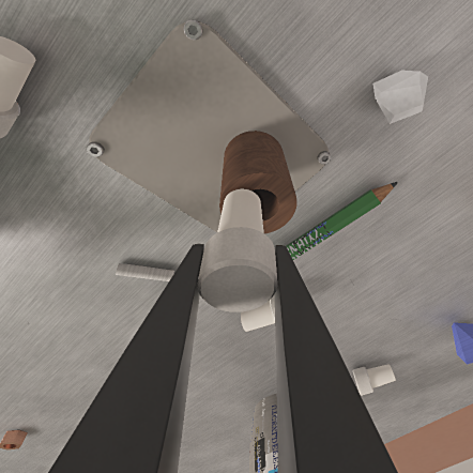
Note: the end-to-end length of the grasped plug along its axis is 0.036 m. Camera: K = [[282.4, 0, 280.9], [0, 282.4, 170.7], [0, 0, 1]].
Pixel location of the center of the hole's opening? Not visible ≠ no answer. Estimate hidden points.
[258, 206]

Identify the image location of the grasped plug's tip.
[242, 204]

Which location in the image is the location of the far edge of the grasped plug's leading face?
[243, 218]

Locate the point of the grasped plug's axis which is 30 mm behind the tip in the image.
[239, 271]

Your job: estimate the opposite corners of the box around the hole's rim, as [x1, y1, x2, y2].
[238, 189, 279, 221]

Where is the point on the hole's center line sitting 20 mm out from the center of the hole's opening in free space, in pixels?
[262, 244]

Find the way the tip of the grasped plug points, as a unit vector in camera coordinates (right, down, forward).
[-0.09, -0.51, 0.86]

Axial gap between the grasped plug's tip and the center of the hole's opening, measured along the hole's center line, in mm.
2 mm

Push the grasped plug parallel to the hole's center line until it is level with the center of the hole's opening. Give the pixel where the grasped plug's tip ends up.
[242, 200]

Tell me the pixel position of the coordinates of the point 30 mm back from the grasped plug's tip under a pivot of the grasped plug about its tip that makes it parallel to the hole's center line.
[243, 271]

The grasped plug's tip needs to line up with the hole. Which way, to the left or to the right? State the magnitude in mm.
right, 6 mm

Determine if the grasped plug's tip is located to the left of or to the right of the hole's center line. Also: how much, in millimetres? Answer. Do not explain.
left, 6 mm

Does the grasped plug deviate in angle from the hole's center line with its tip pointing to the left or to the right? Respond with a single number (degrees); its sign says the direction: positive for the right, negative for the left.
2

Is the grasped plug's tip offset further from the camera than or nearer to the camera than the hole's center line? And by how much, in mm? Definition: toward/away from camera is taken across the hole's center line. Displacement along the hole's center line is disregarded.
nearer, 3 mm

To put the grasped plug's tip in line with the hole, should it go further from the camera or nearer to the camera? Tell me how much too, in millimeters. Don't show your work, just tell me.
further, 3 mm
